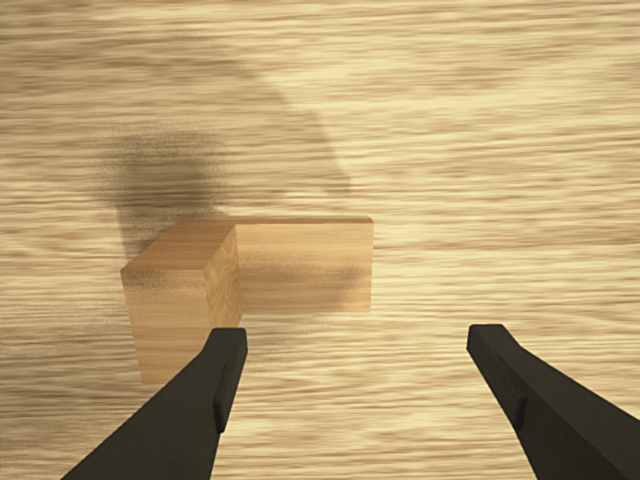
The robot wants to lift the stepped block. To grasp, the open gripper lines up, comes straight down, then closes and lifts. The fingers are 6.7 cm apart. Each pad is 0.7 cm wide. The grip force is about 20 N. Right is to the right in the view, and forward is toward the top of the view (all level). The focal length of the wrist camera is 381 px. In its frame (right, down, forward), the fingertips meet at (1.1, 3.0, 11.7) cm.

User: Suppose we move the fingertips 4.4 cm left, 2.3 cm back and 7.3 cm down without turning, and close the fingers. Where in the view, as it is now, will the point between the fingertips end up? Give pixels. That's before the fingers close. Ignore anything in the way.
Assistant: (256, 295)

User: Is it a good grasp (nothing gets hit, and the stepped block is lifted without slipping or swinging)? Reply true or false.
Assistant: false
